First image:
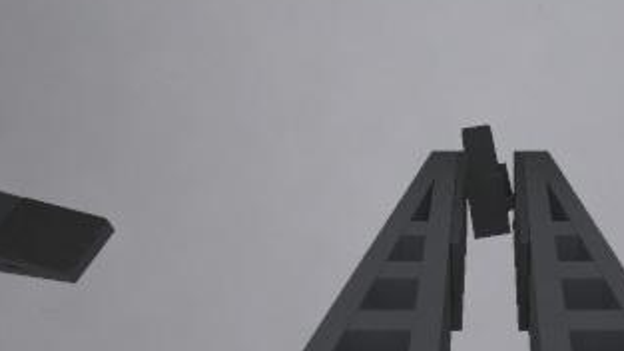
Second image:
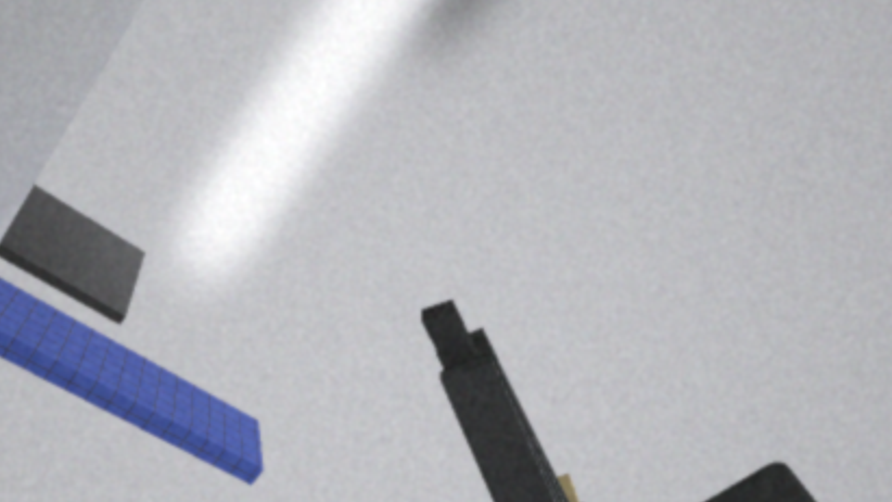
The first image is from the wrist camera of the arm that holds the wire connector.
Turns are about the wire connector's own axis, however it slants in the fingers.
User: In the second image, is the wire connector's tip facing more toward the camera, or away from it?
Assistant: toward

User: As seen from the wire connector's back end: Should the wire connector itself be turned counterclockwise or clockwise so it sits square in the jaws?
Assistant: clockwise

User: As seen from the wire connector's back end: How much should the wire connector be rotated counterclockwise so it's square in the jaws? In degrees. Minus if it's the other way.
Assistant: -7.5

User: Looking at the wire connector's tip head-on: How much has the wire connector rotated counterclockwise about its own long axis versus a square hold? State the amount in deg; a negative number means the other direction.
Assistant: -7.5
